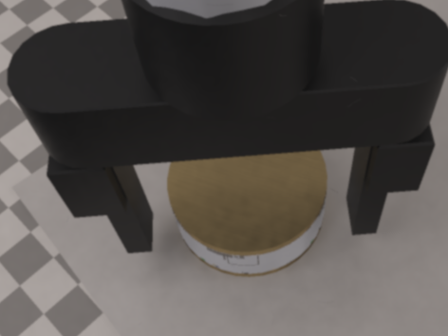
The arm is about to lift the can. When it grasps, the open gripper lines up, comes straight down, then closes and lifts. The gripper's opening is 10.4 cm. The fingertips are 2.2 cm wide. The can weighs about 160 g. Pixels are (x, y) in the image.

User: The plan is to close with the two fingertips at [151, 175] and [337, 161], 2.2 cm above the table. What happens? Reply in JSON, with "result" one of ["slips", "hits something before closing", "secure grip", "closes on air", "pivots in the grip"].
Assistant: {"result": "secure grip"}
